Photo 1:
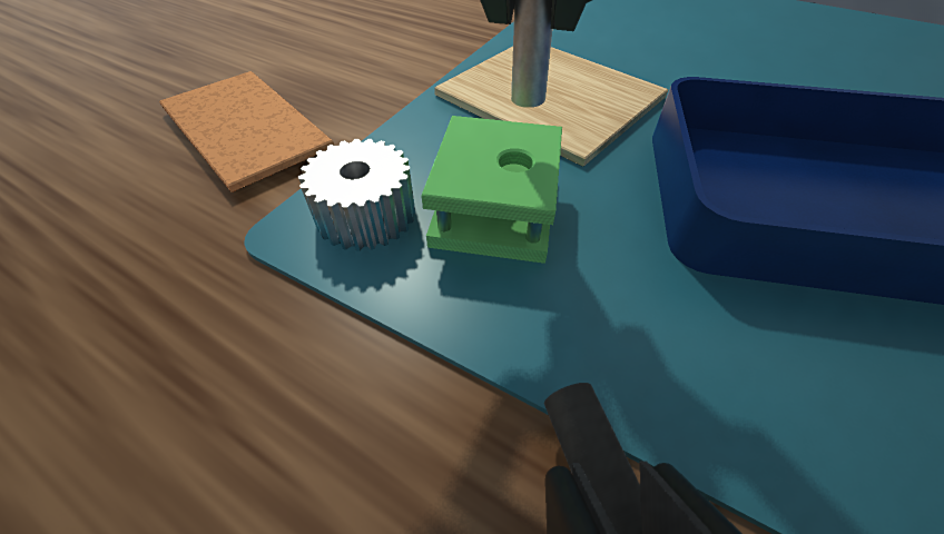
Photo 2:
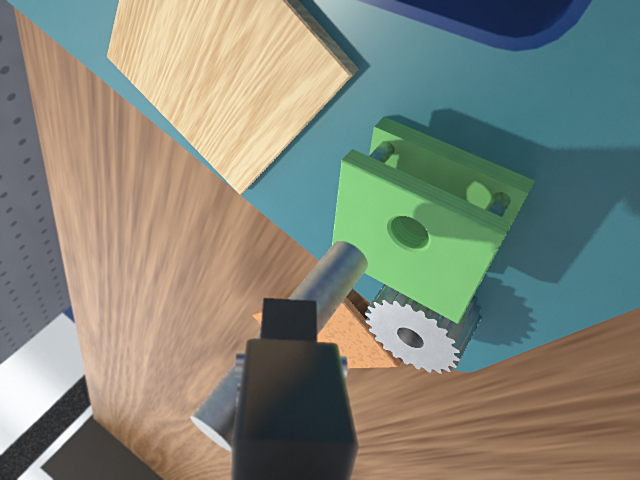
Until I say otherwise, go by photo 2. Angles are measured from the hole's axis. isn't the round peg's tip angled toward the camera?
yes
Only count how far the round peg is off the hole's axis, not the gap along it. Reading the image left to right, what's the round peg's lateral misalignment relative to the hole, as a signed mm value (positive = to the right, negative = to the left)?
-9.1 mm
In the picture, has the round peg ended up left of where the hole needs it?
Yes
